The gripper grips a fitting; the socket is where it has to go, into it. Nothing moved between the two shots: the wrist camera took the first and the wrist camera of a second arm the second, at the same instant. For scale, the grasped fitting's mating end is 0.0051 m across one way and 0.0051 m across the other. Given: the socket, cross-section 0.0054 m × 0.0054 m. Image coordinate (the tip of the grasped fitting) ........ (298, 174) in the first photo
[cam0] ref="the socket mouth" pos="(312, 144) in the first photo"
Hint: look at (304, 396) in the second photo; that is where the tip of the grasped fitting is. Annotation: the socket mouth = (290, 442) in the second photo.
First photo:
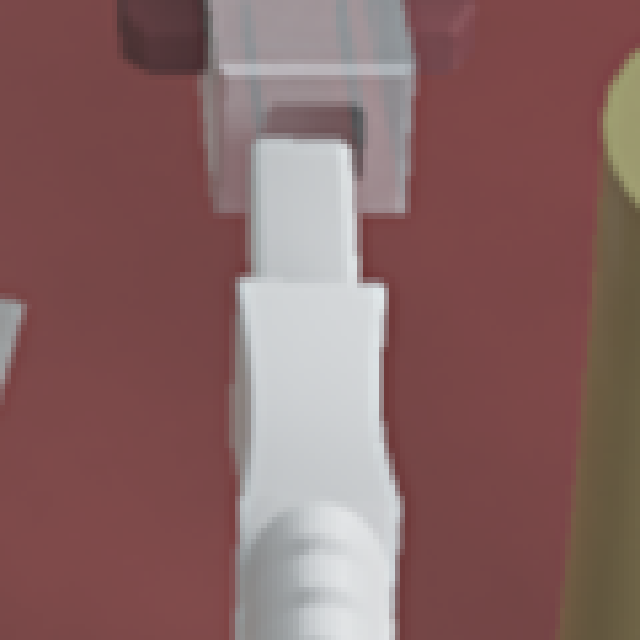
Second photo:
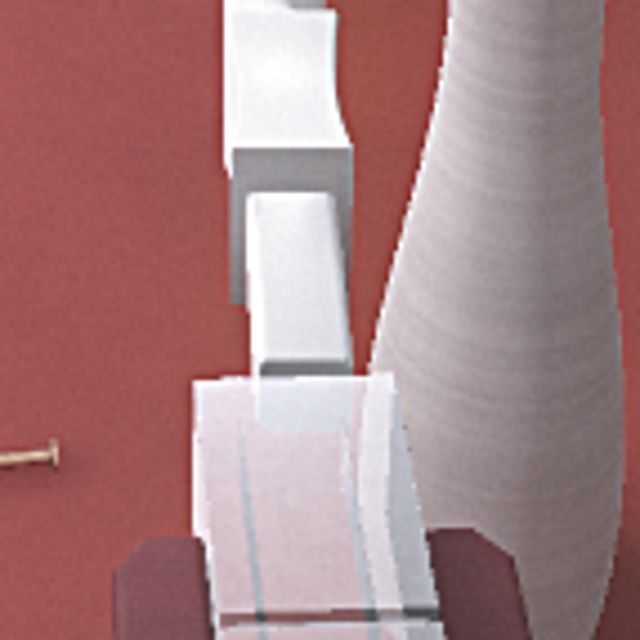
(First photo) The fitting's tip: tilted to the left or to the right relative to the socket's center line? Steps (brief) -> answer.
Tip at (298, 174)
20 mm back along its center line: (310, 481)
If it were straight, that would be at (339, 462)
The difference has a component of 31.7 px to the left
At about 21.7 px/mm, that's 31.7 / 21.7 = 1.5 mm
Its back end leans asin(1.5 / 20) = 4° that way, so its tip points to the right
=> right
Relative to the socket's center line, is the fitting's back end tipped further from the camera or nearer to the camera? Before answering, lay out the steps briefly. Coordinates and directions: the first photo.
If it were straight, the fitting would be seen about 41° from end-on
It's seen about 44° from end-on
Its back end leans 44 - 41 = 3° further from the camera, so its tip points nearer to the camera
=> further
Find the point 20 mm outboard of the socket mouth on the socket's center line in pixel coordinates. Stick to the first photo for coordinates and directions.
(355, 423)
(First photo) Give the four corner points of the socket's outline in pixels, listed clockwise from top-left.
(263, 104), (366, 104), (361, 183), (260, 184)
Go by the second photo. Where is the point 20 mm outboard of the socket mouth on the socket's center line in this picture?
(251, 167)
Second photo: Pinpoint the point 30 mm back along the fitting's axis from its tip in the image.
(276, 45)
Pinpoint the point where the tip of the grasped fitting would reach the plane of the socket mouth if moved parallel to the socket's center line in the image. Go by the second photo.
(310, 438)
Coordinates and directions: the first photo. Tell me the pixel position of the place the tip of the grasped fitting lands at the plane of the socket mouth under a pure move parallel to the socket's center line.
(293, 140)
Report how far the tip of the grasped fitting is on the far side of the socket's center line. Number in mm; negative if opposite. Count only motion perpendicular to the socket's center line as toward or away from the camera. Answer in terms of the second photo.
-0.2
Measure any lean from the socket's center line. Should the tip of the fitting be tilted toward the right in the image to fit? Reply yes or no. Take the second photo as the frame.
yes
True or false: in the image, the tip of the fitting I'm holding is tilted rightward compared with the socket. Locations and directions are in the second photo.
False
